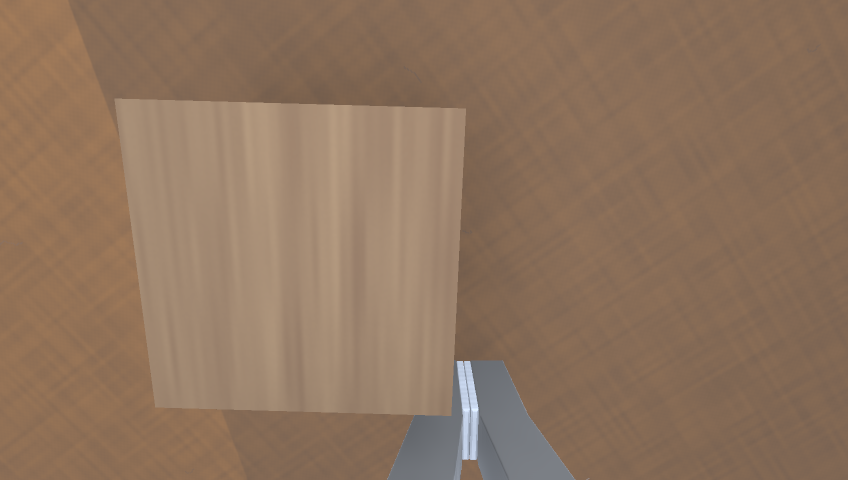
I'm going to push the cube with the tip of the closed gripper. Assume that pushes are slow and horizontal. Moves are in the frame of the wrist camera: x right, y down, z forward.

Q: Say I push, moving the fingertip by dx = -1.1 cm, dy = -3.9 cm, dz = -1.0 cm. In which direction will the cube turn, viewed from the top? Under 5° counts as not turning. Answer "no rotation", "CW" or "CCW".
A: CCW

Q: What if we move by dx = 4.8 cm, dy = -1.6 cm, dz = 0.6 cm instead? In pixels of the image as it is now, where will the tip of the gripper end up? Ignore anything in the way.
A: [621, 322]

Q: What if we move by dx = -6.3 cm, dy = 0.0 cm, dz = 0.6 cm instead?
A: [250, 376]
